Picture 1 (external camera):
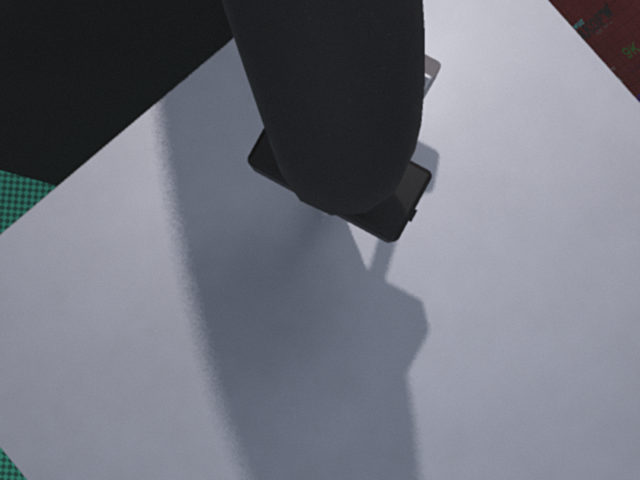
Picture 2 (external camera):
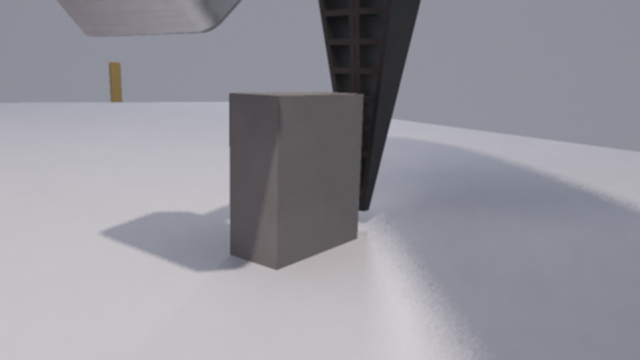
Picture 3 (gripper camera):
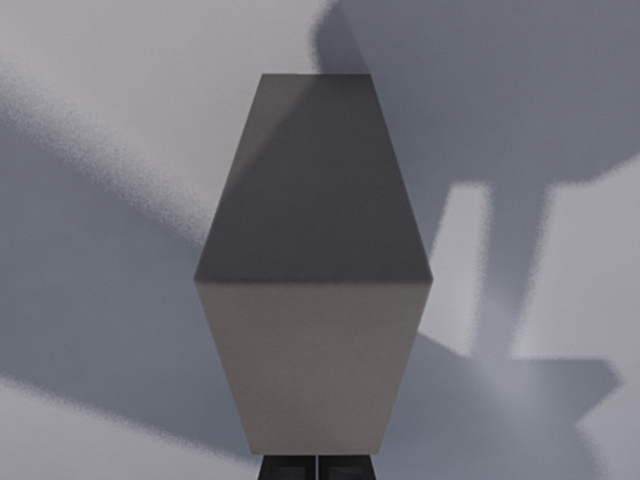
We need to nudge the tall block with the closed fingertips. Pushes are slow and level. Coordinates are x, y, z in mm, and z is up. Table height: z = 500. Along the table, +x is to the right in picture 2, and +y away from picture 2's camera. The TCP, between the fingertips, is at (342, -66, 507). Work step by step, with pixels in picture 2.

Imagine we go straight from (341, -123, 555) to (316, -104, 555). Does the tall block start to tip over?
Center of mass: (298, 172)
Path: (374, 119) to (307, 113)
The push is 55 mm up, and the edge of the base is 12 mm past the center of mass.
Tipping takes table friction over about 0.2, and most tables have more.
Answer: Yes.
